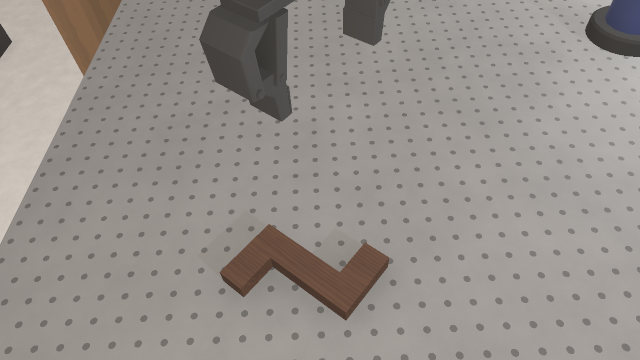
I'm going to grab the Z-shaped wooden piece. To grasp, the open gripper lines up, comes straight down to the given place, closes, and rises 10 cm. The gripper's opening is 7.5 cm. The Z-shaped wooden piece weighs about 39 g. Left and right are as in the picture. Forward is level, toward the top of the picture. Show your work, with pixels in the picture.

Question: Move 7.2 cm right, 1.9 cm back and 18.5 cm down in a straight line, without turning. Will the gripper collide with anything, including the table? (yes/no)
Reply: Path of the gripper's tip: [320, 70] to [412, 256]
Height above the table: 18.0 cm to -0.6 cm
After 17.7 cm, a finger hits the Z-shaped wooden piece at [367, 266].
Answer: yes
